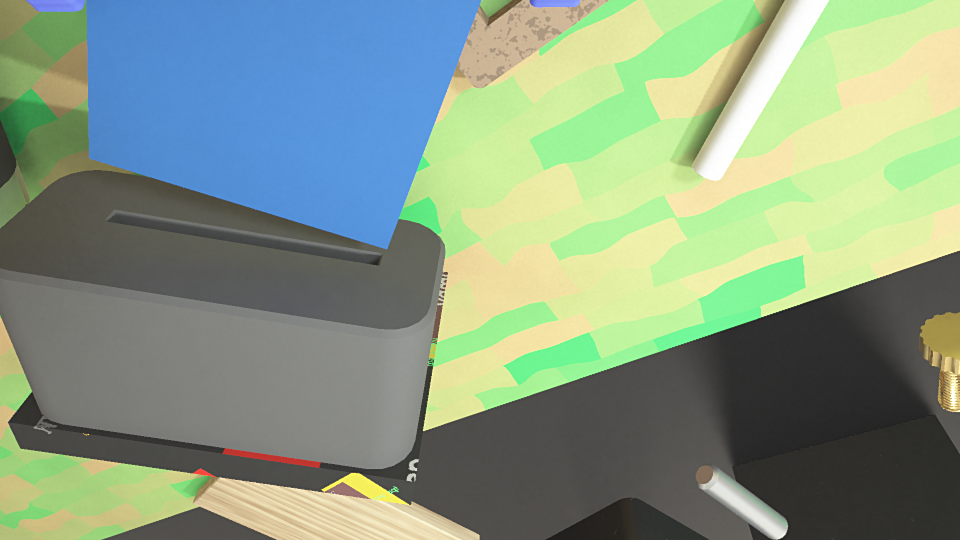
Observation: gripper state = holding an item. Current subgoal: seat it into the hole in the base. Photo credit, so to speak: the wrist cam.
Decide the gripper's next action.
Swing the item's rear end 11° left and 6° to the far side, pivoting on its leading end. Turn it 3° clockwise, as seen from its rear end. Move the item 0.0009 m left and 0.0077 m to the far side. Then push it straight in.
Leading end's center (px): (247, 202)
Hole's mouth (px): (246, 237)
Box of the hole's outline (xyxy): [106, 210, 380, 264]
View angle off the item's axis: 51°
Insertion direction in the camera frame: [-0.16, 0.77, 0.62]
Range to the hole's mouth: 17.1 cm
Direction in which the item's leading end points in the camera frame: [-0.36, 0.70, 0.62]
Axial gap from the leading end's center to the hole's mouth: 0.0156 m
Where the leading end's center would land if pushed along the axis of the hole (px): (251, 256)
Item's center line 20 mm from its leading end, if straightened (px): (241, 122)
